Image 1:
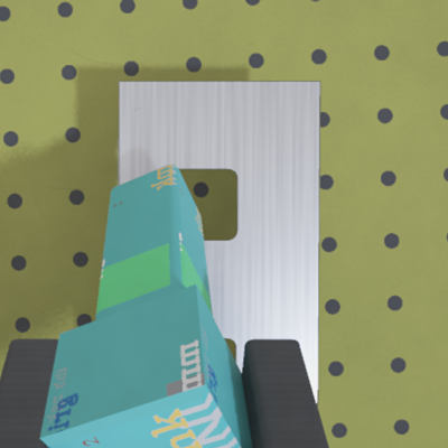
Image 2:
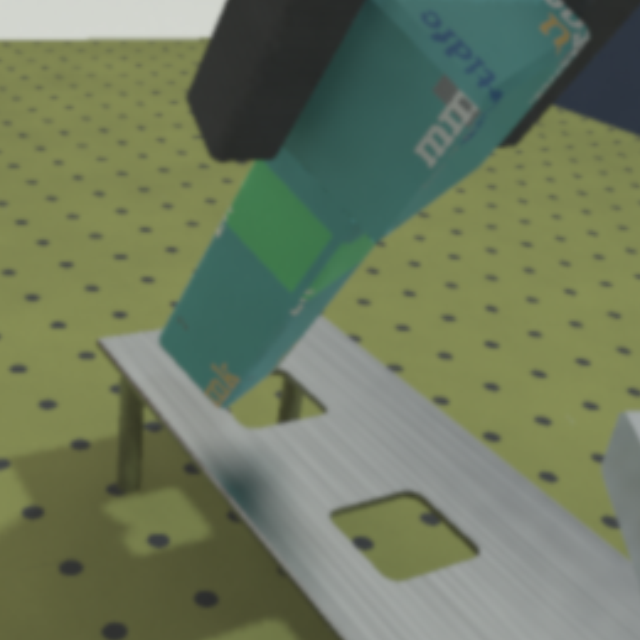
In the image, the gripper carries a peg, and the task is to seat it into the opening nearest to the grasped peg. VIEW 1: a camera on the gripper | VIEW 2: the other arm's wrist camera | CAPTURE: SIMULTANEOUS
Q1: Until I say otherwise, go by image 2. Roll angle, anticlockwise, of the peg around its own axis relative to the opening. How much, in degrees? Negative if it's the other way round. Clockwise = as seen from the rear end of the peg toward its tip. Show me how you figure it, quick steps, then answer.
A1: Across its tip, its midline runs from [187, 315] to [253, 387]
Matched to the opening, that would run from [204, 309] to [237, 394]
So it's rolled about 24° anticlockwise
So: 24
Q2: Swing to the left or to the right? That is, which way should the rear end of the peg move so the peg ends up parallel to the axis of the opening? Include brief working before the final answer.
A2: Tip at [220, 351]
50 mm back along its center line: [359, 143]
If it were straight, that would be at [252, 22]
The difference has a component of 116.7 px to the right
At about 7.83 px/mm, that's 116.7 / 7.83 = 14.9 mm
Its rear end leans asin(14.9 / 50) = 17° that way, so its tip points to the left
So: Left
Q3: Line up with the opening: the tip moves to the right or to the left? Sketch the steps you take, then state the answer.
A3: Tip at [220, 351], opening at [265, 397]
Gap along the axis ≈ 11.6 mm
Pushed straight in, it lands at [214, 411]
Its miss has a component of 49.0 px to the left
Scale that way ≈ 5.72 px/mm
Offset = 49.0 / 5.72 = 8.6 mm
So: Right
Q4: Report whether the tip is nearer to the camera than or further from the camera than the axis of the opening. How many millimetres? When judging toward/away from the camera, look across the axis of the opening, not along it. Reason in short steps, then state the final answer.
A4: Tip at [220, 351], opening at [265, 397]
Gap along the axis ≈ 11.6 mm
Pushed straight in, it lands at [214, 411]
Its miss has a component of 20.0 px nearer to the camera
Scale that way ≈ 2.94 px/mm
Offset = 20.0 / 2.94 = 6.8 mm
So: 6.8 mm nearer
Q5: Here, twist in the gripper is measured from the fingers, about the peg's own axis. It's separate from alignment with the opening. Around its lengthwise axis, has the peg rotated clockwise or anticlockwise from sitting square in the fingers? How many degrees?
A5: 24 degrees anticlockwise
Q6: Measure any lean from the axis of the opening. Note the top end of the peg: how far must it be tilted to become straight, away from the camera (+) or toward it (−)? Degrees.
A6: 29°
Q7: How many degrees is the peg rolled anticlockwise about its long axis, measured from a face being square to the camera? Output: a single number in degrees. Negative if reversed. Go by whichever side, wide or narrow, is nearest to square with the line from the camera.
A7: -16
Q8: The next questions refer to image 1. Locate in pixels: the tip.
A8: [156, 205]
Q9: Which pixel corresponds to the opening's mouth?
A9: [201, 204]
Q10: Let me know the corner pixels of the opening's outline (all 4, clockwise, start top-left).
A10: [165, 168], [238, 168], [237, 240], [165, 240]
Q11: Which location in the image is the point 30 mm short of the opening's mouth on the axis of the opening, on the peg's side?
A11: [211, 191]
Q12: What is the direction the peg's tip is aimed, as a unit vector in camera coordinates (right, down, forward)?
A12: [0.00, -0.56, 0.83]
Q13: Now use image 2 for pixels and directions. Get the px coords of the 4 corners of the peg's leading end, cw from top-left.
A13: [153, 338], [220, 293], [284, 362], [221, 412]
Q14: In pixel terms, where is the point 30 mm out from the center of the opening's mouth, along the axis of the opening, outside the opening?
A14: [286, 235]
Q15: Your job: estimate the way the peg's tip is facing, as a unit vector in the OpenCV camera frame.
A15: [-0.36, 0.41, 0.84]
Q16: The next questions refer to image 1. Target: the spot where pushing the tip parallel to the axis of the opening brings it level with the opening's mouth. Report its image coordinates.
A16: [156, 209]
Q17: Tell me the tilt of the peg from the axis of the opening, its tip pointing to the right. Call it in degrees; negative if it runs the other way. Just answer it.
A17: 0
